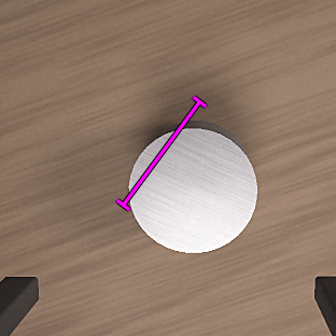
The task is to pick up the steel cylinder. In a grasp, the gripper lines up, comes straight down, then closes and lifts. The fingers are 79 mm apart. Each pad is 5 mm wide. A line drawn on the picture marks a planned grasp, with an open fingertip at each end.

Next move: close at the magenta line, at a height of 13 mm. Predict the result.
It slips out as the fingers close.
